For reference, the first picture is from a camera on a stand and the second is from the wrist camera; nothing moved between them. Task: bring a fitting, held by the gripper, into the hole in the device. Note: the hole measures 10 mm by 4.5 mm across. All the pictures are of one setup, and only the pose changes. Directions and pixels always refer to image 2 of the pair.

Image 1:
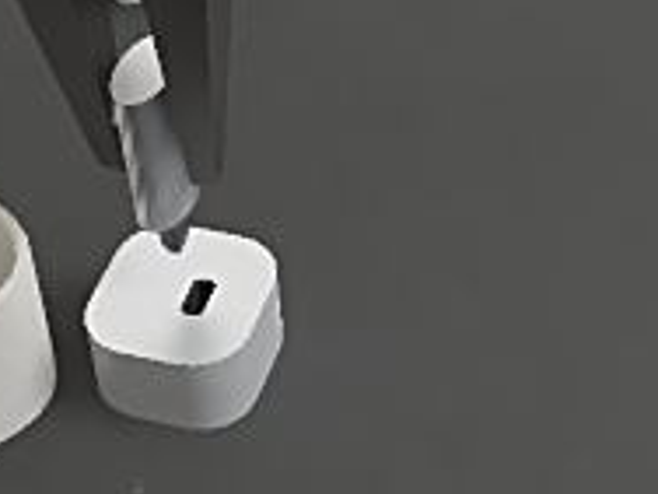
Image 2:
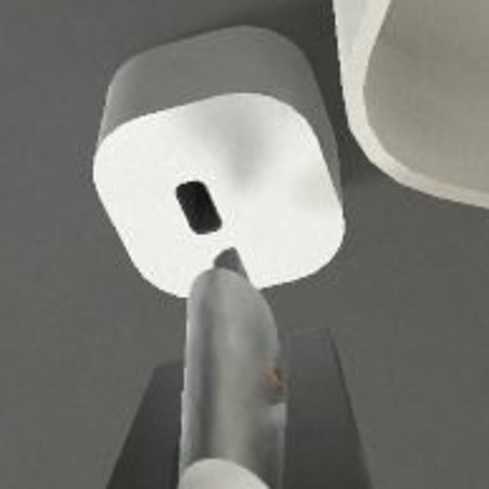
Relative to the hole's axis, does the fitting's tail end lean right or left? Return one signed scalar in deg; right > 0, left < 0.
1
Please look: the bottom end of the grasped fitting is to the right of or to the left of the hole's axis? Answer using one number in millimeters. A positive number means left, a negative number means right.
-6.0
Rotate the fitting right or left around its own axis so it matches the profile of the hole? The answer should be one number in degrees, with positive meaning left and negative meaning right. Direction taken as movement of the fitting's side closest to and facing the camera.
0
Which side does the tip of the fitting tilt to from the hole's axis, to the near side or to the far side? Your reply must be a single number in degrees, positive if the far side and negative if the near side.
2
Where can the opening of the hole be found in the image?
(198, 208)
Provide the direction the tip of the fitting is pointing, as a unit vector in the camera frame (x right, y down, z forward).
[-0.04, -0.59, 0.80]

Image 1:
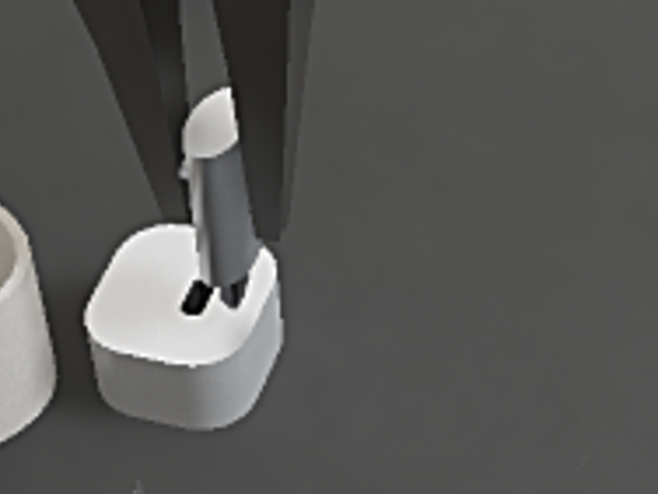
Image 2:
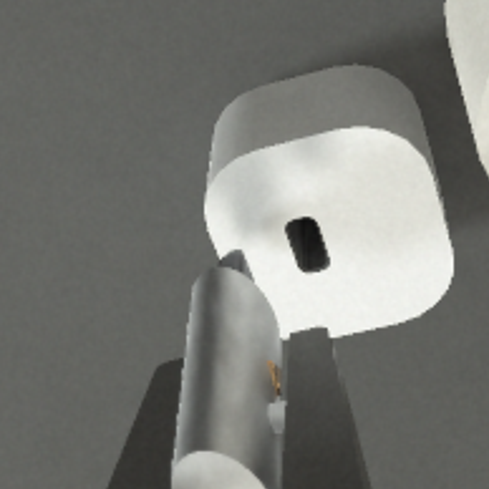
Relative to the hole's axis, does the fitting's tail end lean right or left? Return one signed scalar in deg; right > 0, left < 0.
0
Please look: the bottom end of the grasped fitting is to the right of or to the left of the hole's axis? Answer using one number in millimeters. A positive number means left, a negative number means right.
10.6
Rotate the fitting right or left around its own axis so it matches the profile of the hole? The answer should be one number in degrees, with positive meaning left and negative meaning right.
0
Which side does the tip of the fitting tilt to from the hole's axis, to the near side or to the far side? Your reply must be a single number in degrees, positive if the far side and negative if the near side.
-1
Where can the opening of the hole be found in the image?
(307, 245)
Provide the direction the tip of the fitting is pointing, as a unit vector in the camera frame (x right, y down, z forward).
[-0.01, -0.57, 0.82]

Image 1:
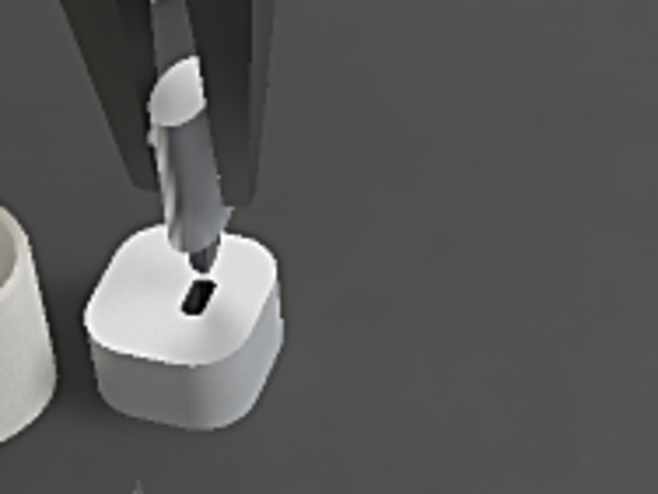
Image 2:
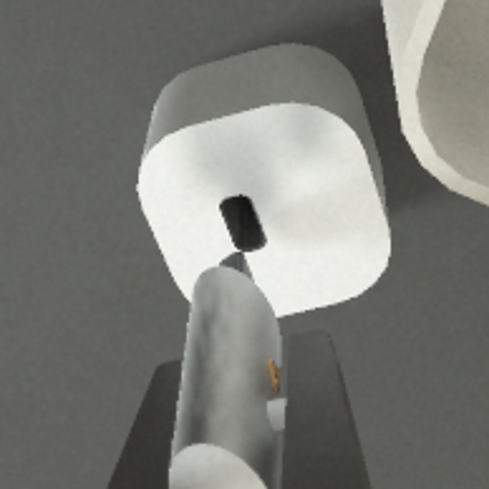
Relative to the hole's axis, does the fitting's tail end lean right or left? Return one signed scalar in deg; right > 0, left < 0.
0
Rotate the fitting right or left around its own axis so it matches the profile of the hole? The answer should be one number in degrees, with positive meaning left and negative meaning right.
0
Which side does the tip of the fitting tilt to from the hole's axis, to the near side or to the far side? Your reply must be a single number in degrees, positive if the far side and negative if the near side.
0
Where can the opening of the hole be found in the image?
(243, 224)
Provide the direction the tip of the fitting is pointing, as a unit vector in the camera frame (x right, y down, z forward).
[0.00, -0.55, 0.84]

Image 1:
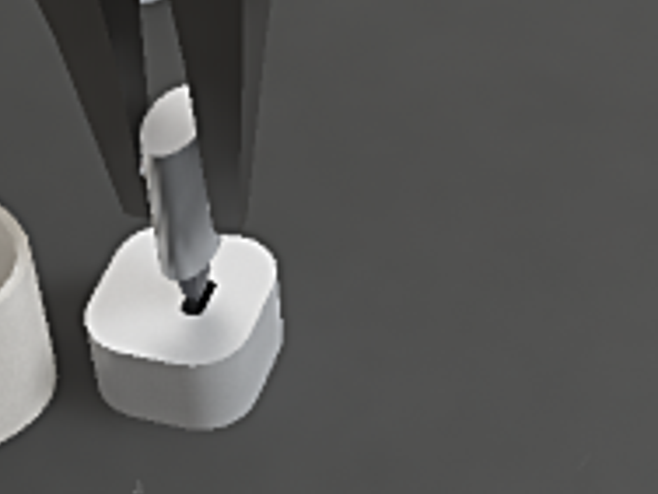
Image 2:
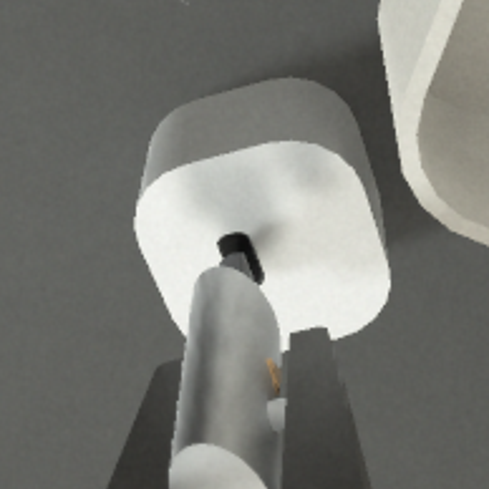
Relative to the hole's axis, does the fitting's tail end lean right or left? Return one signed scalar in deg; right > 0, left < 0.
0
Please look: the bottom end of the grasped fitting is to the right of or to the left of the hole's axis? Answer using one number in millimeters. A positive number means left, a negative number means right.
0.0
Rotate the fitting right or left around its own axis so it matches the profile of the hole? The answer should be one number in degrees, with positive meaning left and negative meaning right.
0
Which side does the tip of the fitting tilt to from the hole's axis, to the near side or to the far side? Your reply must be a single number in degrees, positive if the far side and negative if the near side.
0
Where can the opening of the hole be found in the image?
(241, 261)
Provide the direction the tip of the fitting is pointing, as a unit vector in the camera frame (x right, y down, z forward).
[0.00, -0.55, 0.84]
